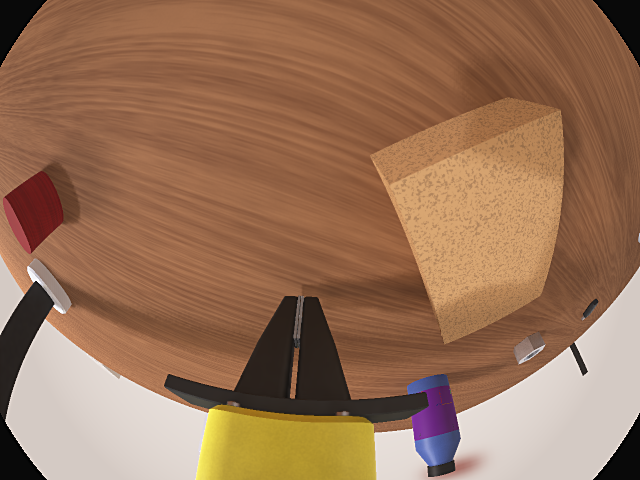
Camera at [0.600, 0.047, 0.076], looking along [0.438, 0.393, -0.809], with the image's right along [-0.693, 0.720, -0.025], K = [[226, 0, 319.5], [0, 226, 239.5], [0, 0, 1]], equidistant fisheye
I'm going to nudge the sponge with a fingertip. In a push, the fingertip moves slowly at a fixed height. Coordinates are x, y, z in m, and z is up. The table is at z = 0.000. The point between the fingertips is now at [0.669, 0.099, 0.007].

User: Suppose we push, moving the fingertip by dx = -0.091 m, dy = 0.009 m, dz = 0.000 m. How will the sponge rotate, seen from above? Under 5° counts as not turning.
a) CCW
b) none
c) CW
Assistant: c

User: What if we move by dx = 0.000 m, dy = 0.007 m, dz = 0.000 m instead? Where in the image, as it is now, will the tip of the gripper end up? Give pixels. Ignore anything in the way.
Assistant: [312, 307]
